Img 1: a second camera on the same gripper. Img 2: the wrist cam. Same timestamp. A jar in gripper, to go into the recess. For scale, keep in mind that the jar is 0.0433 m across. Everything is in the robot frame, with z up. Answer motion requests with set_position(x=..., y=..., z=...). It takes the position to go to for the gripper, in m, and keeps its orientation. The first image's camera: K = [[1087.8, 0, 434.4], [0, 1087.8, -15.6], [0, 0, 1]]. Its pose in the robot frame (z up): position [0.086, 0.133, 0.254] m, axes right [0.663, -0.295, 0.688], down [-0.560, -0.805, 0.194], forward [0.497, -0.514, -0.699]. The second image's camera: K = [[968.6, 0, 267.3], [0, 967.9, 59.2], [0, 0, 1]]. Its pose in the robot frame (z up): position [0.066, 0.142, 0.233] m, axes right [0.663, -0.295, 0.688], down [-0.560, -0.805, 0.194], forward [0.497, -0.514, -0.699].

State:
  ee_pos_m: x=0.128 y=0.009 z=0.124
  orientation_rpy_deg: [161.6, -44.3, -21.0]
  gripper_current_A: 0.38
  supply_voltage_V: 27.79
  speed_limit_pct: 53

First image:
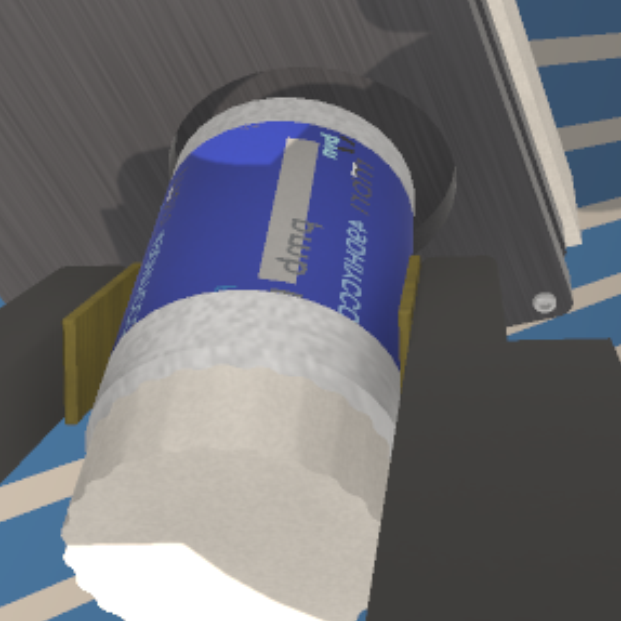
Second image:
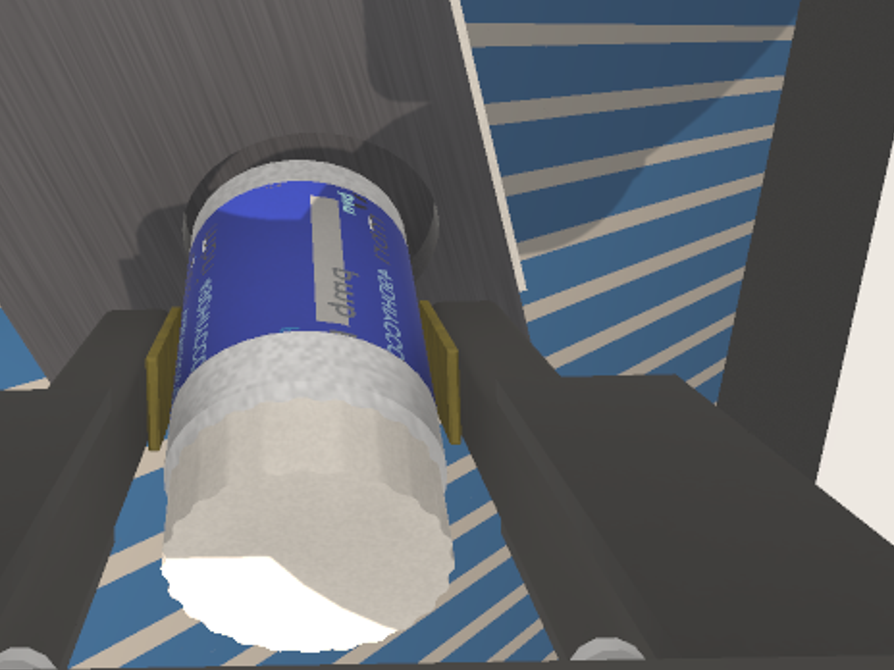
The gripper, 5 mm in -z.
set_position(x=0.128, y=0.009, z=0.119)
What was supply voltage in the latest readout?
27.79 V
